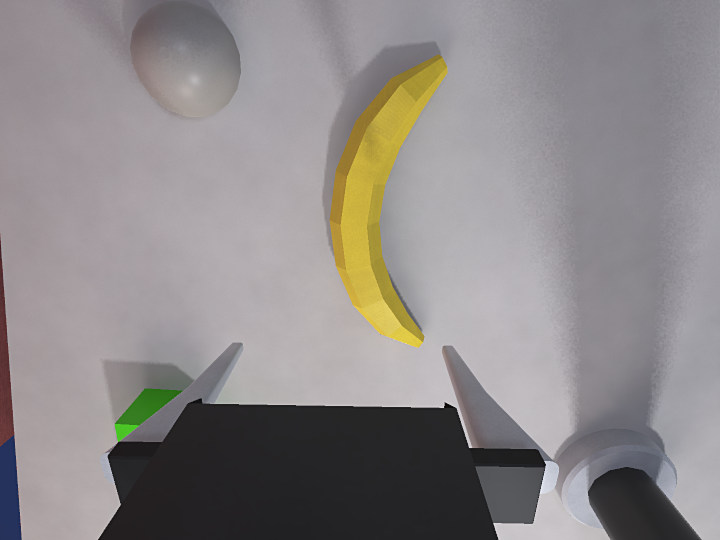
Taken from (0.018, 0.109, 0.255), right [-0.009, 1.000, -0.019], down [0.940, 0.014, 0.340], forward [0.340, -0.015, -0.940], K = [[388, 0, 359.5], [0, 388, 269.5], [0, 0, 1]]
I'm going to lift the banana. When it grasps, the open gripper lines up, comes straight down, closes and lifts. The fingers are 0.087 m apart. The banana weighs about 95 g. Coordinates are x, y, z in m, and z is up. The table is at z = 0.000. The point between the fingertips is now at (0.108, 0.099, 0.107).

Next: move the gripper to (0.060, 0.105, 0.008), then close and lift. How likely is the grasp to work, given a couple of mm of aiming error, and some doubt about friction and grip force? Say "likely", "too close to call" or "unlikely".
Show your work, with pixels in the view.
Open fingertips: (291, 198) and (428, 200)
Their height above the table: 0.008 m
Way in: clear.
The fingers overlap it by 0.019 m from their tips.
Width at the pads: 0.031 m
Once gripped, the pads press on it about 10° from head-on.
Weight: about 95 g
Center of mass: (373, 220), 0.016 m horizontally from the middle of where it's gripped
The pads can hold that.
Answer: likely
